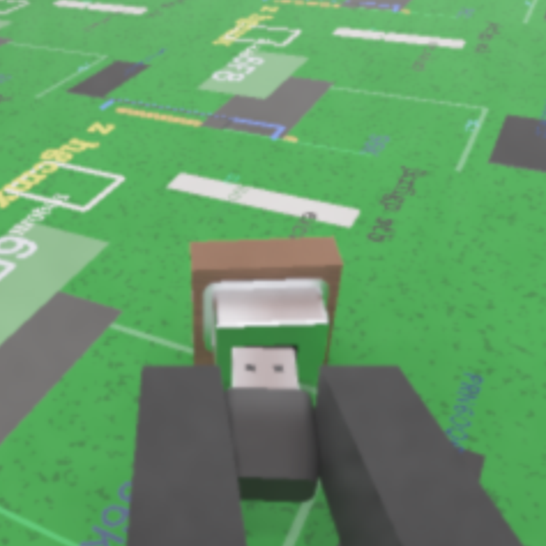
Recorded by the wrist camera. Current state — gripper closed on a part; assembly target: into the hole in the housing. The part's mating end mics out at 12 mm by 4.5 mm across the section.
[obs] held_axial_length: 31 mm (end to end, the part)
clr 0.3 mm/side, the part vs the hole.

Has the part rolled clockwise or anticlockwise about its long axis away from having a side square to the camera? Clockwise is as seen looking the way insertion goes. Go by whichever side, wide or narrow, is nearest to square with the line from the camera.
clockwise

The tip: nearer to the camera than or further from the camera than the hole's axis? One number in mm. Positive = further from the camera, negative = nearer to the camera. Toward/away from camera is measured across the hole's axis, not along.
-14.4

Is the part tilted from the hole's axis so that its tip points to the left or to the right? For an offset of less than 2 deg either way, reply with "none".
right

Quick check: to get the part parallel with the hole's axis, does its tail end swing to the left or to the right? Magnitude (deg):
right, 3 deg
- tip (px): (261, 355)
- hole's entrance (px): (270, 353)
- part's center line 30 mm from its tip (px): (271, 483)
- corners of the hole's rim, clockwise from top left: (243, 345), (298, 344), (296, 360), (242, 362)
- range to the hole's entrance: 15.0 cm
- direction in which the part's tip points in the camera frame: [0.05, -0.71, 0.70]
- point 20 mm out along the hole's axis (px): (281, 417)
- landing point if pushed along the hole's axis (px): (254, 306)
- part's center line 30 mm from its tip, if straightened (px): (280, 478)
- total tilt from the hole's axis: 4 deg
